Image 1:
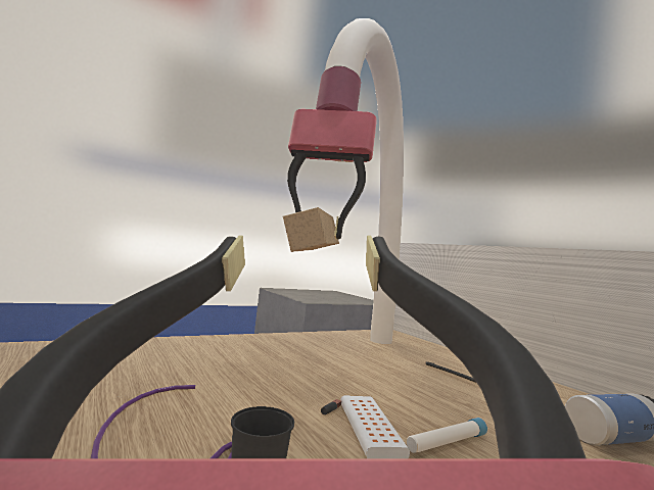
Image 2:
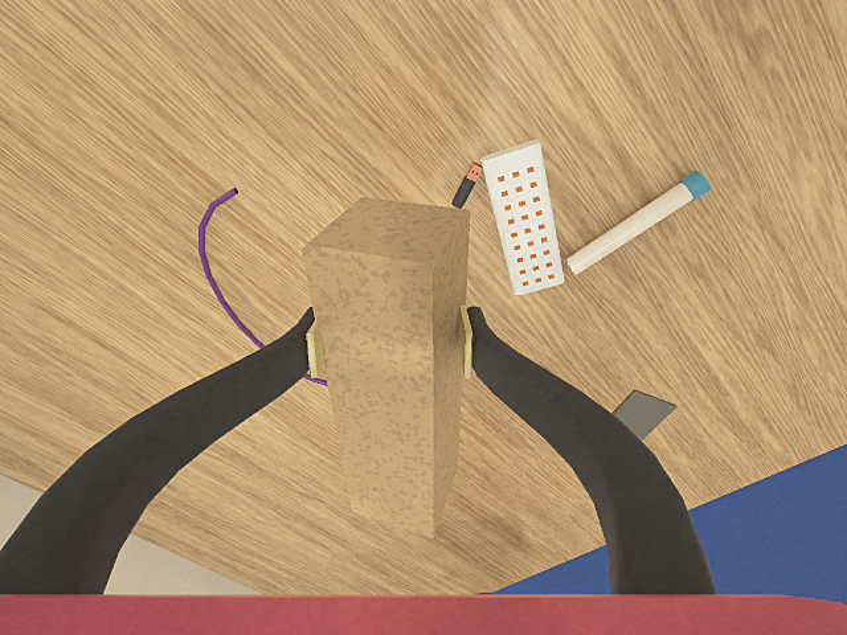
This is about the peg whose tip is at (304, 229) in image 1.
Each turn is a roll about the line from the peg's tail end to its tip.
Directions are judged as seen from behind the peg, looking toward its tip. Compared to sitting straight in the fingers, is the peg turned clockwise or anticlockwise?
Clockwise

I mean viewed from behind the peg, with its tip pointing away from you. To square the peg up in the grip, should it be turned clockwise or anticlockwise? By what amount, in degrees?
Anticlockwise, 19 deg

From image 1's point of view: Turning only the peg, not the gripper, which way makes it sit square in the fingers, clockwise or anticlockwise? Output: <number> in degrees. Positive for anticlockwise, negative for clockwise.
-19

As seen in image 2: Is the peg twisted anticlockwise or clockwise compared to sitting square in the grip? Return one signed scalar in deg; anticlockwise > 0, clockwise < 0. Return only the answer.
-19

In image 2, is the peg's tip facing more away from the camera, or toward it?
Away
